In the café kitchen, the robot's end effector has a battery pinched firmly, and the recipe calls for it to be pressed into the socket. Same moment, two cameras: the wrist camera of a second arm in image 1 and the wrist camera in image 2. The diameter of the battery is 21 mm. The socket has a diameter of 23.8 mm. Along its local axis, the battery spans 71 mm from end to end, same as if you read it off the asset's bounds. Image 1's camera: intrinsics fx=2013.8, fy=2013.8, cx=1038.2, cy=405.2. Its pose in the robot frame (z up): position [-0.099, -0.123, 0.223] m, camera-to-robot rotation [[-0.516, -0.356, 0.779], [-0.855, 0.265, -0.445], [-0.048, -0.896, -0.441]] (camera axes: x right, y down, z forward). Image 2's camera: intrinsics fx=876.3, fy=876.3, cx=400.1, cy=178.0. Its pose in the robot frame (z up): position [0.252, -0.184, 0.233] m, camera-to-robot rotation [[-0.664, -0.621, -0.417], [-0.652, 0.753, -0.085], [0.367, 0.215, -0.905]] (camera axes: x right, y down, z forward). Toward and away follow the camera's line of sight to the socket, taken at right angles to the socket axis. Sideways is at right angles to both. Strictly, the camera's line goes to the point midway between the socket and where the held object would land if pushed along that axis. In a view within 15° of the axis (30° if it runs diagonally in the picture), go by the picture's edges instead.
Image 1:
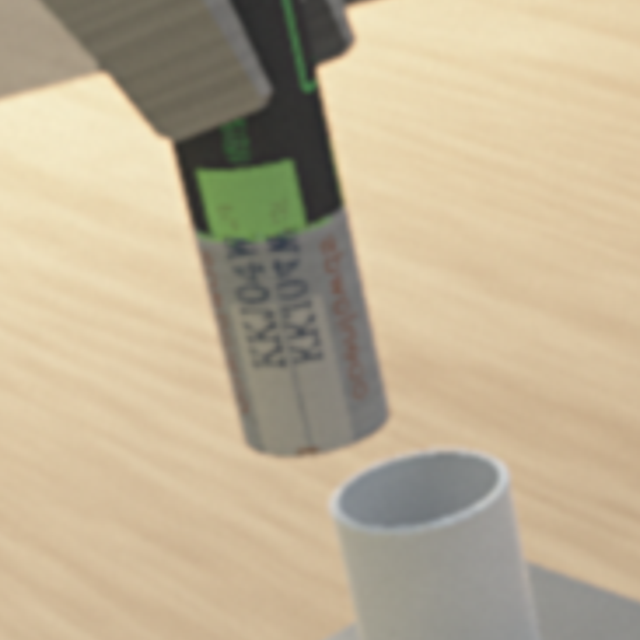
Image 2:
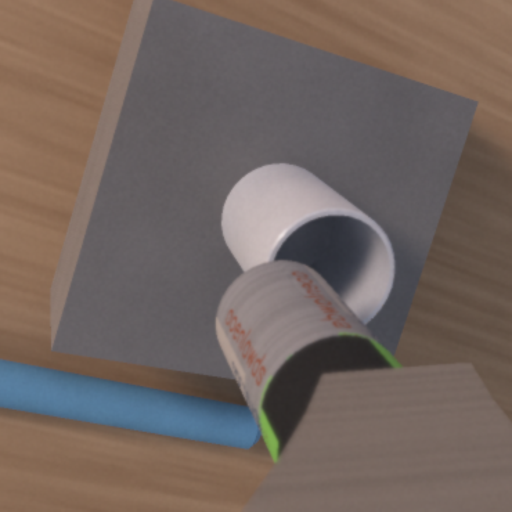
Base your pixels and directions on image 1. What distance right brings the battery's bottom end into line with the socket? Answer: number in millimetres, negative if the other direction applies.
+12
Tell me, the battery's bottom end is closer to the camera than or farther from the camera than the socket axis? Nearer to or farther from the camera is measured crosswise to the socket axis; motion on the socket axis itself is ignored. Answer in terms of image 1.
Farther
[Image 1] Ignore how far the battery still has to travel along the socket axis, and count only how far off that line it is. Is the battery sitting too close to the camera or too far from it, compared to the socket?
Too far
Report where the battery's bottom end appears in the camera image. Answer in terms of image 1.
(318,426)
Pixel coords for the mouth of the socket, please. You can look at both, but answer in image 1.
(419,488)
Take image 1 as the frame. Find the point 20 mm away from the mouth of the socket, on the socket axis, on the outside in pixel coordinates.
(394,367)
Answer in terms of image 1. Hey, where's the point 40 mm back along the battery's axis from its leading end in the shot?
(259,171)
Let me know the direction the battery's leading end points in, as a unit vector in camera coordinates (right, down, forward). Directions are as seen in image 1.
[0.05, 0.90, 0.44]
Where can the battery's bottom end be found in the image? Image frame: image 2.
(276,317)
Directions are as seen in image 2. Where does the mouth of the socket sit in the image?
(331,275)
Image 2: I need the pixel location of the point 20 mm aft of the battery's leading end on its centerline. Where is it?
(307,364)
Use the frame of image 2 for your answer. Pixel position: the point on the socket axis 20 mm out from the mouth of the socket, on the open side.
(366,312)
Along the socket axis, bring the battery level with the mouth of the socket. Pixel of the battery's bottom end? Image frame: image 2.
(262,297)
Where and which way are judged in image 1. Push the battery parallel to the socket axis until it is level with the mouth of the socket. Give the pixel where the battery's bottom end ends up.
(332,488)
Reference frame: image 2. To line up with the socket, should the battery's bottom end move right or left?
Right
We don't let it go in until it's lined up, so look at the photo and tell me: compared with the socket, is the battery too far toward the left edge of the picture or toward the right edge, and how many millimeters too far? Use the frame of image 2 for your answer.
Toward the left edge, 13 mm
